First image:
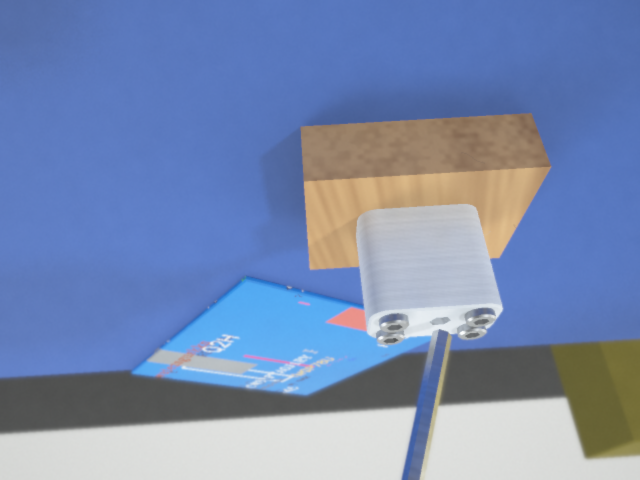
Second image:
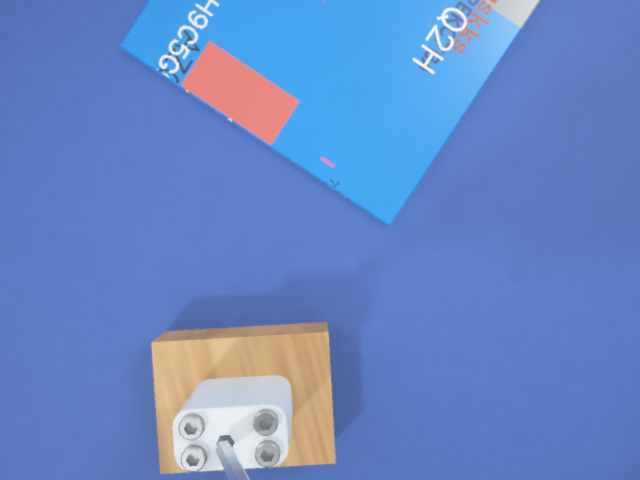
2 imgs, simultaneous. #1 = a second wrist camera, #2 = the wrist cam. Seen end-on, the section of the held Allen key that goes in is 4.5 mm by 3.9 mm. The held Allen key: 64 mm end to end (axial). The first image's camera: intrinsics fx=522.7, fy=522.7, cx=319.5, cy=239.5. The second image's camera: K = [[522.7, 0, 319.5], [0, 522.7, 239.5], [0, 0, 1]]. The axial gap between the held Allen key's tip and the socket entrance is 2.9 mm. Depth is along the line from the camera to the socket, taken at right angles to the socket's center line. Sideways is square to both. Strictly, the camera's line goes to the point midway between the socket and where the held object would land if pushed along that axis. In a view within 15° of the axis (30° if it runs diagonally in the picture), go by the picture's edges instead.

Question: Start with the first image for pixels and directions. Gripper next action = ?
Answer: Swing the held Allen key's tail end 20° to the right and 7° further from the camera, pivoting on its tip. Then guide it straight in.
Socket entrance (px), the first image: (440, 321)
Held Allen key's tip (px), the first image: (442, 332)
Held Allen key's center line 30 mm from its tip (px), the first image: (415, 467)
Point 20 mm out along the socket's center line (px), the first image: (457, 408)
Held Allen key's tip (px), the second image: (223, 448)
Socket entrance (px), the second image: (225, 443)
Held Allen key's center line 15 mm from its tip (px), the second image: (236, 473)
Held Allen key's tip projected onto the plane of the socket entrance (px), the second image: (225, 443)
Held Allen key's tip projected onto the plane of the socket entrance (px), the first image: (440, 321)
